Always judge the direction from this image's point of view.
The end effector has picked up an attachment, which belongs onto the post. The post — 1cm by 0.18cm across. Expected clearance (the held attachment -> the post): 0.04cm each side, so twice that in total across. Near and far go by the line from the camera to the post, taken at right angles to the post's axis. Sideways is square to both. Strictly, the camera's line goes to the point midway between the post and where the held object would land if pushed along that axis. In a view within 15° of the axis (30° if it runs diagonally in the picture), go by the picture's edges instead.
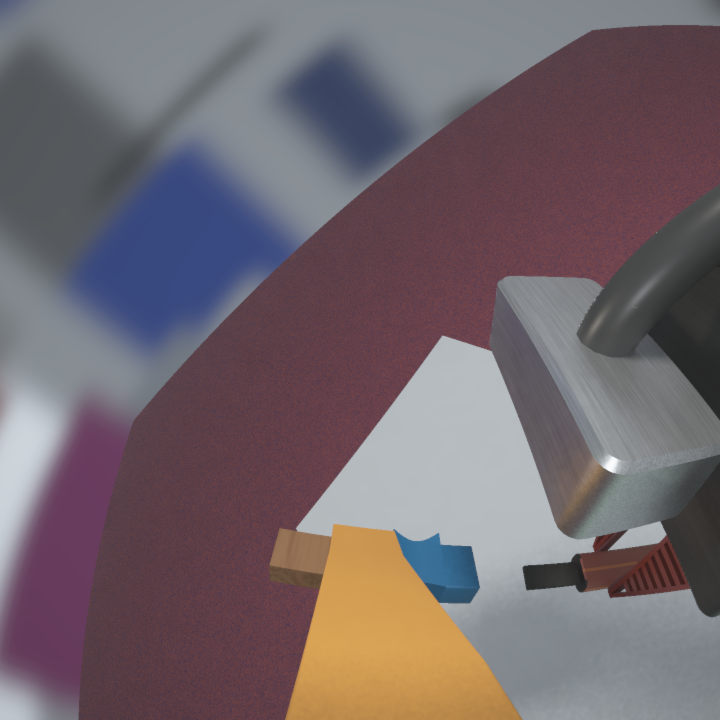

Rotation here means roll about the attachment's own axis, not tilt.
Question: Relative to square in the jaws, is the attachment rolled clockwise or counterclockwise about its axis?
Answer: clockwise

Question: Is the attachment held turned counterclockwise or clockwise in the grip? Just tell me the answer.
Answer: clockwise
